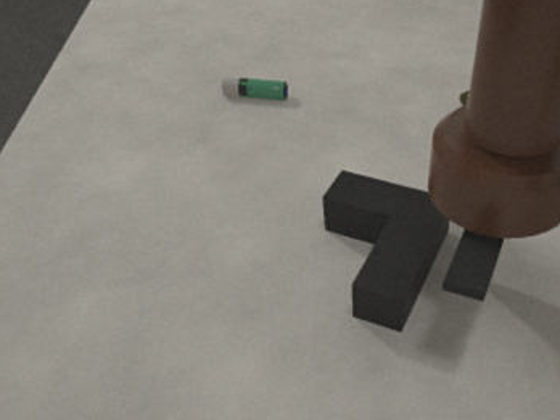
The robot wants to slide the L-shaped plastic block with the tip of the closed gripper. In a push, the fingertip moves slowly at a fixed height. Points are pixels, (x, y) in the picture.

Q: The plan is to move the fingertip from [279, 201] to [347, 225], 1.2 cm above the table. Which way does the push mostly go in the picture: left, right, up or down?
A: right

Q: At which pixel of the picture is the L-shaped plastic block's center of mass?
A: [390, 238]

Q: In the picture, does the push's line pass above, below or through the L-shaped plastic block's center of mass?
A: Through it

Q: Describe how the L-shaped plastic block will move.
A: It slides along with almost no turn.
